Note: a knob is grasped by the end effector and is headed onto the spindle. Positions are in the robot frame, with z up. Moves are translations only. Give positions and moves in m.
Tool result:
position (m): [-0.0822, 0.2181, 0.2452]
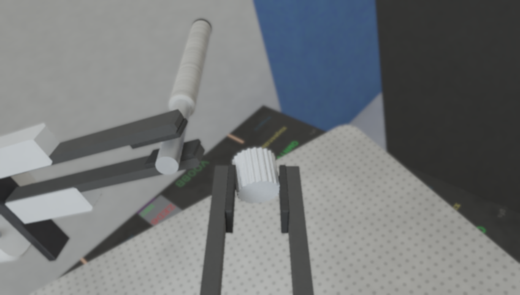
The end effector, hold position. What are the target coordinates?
[-0.0822, 0.2181, 0.2452]
